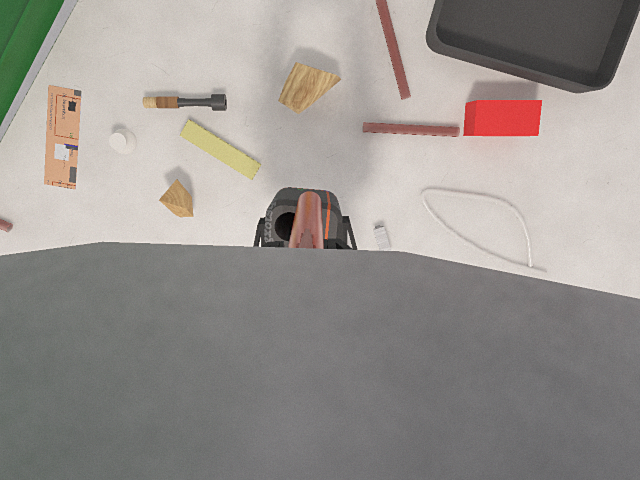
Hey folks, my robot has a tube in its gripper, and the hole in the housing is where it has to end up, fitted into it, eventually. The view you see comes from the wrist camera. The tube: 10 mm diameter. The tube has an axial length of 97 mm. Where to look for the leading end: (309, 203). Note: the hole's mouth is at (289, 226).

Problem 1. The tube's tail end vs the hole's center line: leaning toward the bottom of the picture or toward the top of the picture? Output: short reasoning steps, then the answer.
Leading end at (309, 203)
50 mm back along its center line: (307, 234)
If it were straight, that would be at (306, 229)
The difference has a component of 4.5 px toward the bottom of the picture
At about 3.09 px/mm, that's 4.5 / 3.09 = 1.5 mm
Its tail end leans asin(1.5 / 50) = 2° that way, so its leading end points toward the top of the picture
=> down
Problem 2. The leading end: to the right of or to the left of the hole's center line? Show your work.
Leading end at (309, 203), hole at (289, 226)
Gap along the axis ≈ 1.1 mm
Pushed straight in, it lands at (309, 202)
Its miss has a component of 20.4 px to the right
Scale that way ≈ 2.34 px/mm
Offset = 20.4 / 2.34 = 8.7 mm
=> right
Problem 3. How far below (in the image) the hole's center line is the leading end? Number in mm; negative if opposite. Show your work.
Leading end at (309, 203), hole at (289, 226)
Gap along the axis ≈ 1.1 mm
Pushed straight in, it lands at (309, 202)
Its miss has a component of 24.2 px toward the top of the picture
Scale that way ≈ 2.3 px/mm
Offset = 24.2 / 2.3 = 10.5 mm
=> -10.5
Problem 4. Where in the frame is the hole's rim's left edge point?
(274, 226)
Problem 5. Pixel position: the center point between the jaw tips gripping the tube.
(304, 259)
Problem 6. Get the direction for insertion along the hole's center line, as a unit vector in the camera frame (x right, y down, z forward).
[0.00, -0.25, 0.97]
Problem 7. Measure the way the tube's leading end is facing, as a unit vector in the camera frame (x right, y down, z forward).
[-0.01, -0.27, 0.96]
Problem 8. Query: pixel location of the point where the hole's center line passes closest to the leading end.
(289, 227)
